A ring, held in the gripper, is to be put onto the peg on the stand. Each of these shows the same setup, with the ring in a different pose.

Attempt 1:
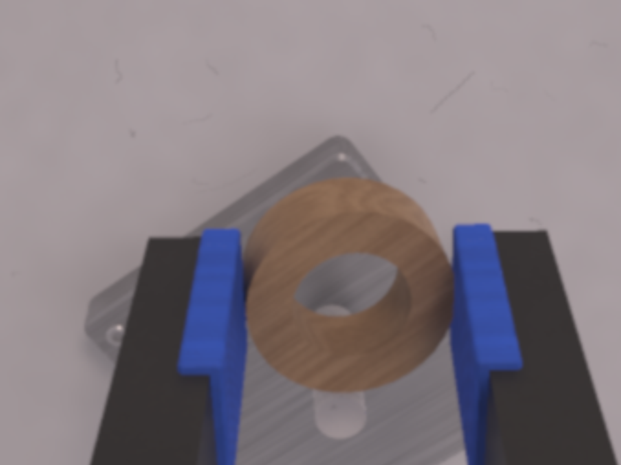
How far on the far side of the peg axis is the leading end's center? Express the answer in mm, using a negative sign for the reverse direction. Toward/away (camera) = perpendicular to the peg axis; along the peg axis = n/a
-32
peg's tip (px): (340, 418)
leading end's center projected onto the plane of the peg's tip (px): (339, 252)

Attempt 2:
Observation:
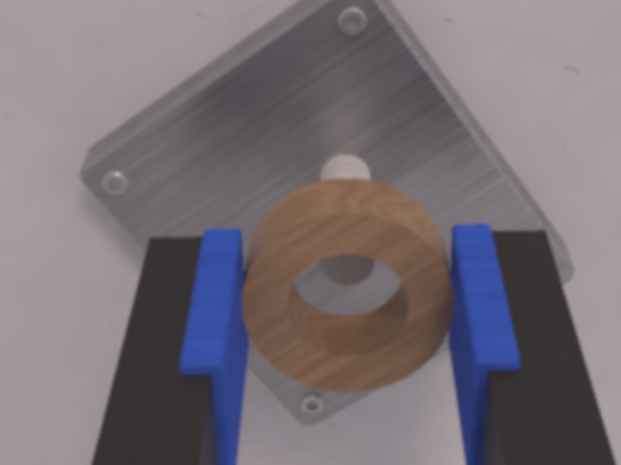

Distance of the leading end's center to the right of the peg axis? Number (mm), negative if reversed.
0

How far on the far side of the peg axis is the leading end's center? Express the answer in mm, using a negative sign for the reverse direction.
0
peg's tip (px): (346, 261)
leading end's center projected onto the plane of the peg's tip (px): (346, 261)

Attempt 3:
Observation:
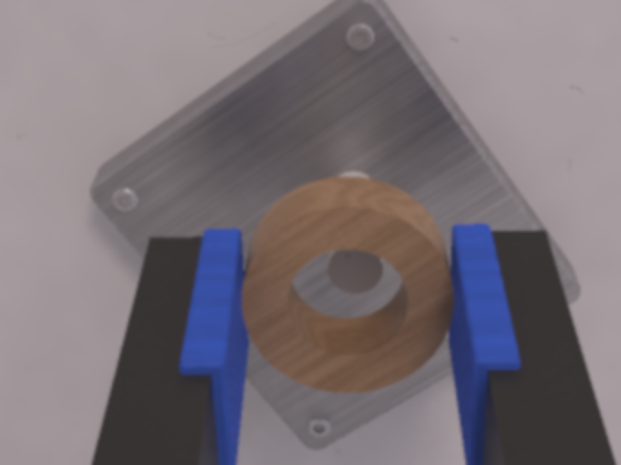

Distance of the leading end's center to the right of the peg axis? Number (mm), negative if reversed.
-1

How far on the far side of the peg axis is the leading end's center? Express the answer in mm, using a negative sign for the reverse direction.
-1
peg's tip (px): (355, 269)
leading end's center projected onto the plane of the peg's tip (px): (346, 262)

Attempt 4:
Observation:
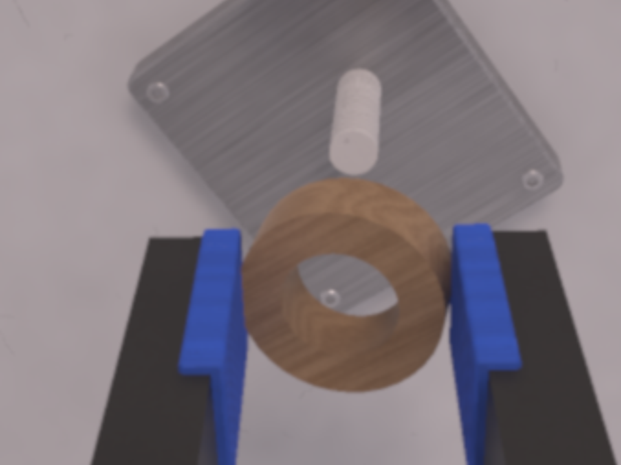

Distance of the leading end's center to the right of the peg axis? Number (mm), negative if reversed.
2

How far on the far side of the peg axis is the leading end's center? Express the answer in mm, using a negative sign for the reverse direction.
1
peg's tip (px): (353, 153)
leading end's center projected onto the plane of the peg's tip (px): (361, 160)

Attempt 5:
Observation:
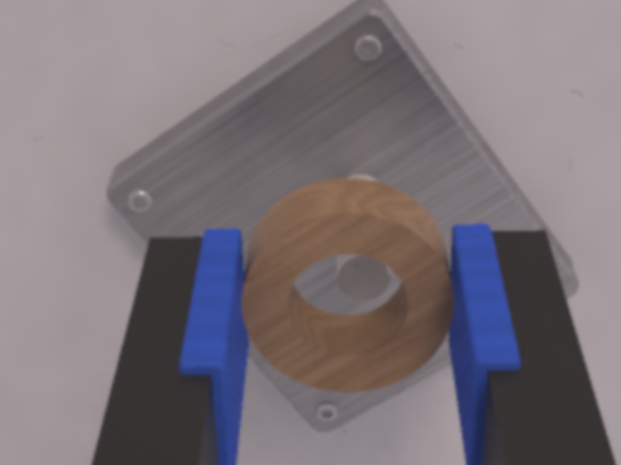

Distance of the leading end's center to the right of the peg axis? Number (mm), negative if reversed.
-3

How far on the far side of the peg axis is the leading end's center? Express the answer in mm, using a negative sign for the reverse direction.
-8
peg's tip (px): (363, 278)
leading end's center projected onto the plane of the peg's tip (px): (346, 238)
